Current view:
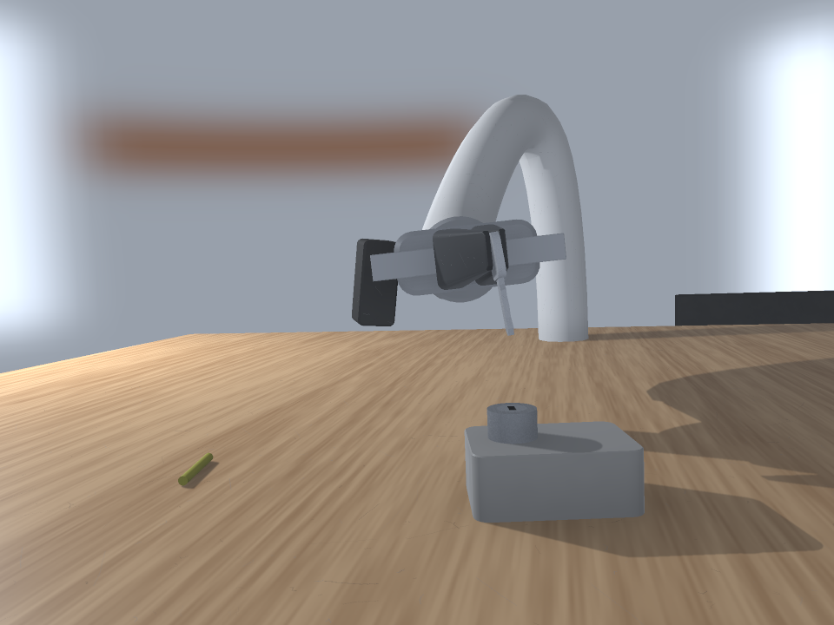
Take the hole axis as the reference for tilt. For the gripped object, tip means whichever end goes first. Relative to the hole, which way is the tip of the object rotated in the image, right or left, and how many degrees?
Right, 9 degrees
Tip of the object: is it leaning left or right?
Right.
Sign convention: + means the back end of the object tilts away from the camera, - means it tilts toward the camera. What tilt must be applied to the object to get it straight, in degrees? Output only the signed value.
-7
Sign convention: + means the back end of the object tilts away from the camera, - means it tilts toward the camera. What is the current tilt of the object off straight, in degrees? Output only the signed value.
+7
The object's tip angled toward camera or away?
toward
